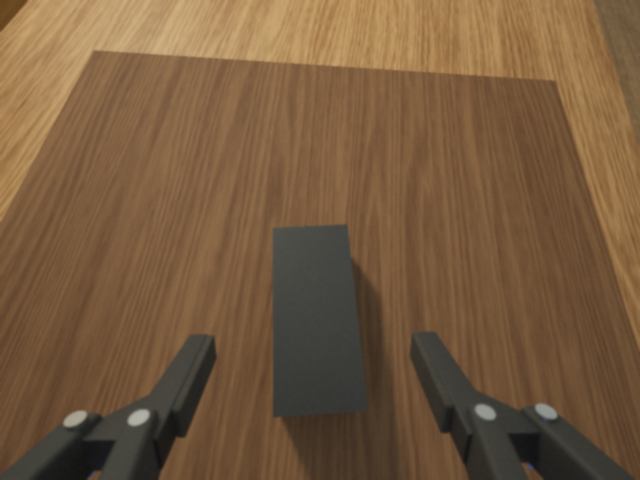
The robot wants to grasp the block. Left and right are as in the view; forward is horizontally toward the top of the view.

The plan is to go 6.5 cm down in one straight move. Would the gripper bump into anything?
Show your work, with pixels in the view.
Path of the gripper's tip: (313, 345) to (313, 362)
Height above the table: 8.9 cm to 2.4 cm
Nothing is in the way.
Answer: No
